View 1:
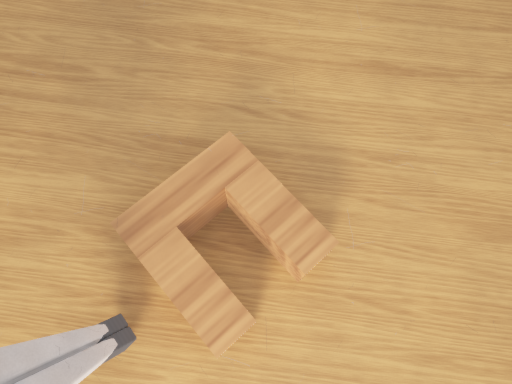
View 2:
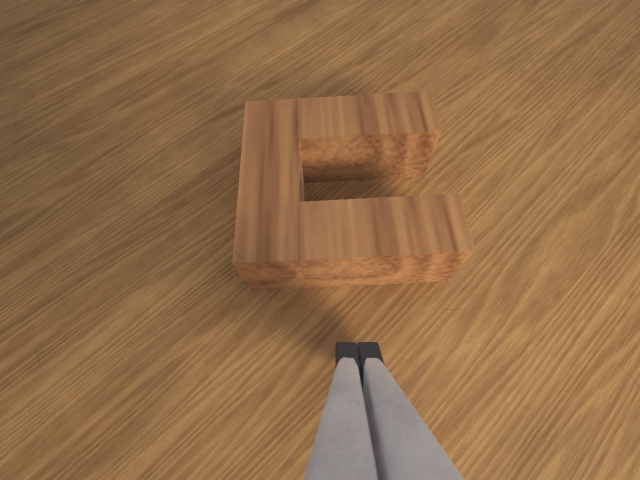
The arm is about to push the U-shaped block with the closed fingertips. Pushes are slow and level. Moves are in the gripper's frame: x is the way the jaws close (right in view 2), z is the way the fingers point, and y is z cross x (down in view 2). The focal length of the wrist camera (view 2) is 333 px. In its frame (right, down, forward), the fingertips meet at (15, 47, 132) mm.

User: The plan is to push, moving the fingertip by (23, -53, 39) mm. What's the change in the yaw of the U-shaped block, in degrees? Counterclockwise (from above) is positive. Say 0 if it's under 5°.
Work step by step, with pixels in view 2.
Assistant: The push goes from (356, 357) to (398, 213).
In view 2, it goes mostly up.
The center of mass is at (332, 189). Projected to the push's height, it's at (332, 198).
The push's line passes right of the center of mass.
Pushing up, right of the center of mass, turns it counterclockwise.
Answer: 25

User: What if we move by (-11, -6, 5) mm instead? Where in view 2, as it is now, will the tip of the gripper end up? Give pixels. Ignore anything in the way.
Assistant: (328, 338)

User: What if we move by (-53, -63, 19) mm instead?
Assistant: (230, 196)

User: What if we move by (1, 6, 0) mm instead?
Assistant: (358, 372)
